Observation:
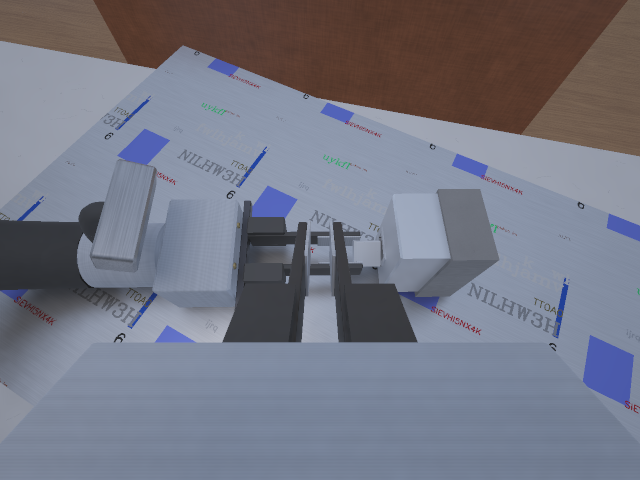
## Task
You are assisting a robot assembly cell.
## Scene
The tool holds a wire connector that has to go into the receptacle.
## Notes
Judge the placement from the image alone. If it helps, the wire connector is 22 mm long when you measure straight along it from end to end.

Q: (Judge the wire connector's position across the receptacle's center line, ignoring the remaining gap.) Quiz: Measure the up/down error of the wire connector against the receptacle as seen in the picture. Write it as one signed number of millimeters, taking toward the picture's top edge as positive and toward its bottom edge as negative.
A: -5.5 mm

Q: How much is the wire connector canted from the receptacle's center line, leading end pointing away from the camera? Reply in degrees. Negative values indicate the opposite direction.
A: 0

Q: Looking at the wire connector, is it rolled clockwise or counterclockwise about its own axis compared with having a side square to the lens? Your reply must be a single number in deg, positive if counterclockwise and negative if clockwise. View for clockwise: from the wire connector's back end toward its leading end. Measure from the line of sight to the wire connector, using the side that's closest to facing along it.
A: -10

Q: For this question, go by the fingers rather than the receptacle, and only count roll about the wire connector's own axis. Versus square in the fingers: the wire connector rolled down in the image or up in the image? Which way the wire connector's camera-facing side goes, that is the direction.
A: Down

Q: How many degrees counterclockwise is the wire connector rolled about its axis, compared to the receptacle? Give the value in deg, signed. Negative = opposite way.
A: -33

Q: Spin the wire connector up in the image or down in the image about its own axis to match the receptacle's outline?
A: Up

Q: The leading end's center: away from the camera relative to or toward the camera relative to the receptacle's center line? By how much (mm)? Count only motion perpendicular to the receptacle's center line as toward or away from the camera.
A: Hard to tell from this view: somewhere between 7.0 mm toward and 9.0 mm away. I'd look again from closer, or from another side.
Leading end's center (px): (379, 253)
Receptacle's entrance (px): (381, 246)
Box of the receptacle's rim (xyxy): [378, 232, 383, 261]
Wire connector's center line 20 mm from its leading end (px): (355, 253)
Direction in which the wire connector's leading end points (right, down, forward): [1.00, -0.01, 0.02]
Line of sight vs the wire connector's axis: 78 degrees
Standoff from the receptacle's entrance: 0.2 mm
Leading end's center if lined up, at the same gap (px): (380, 246)
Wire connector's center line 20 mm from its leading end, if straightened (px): (355, 253)
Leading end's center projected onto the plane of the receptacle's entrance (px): (379, 253)
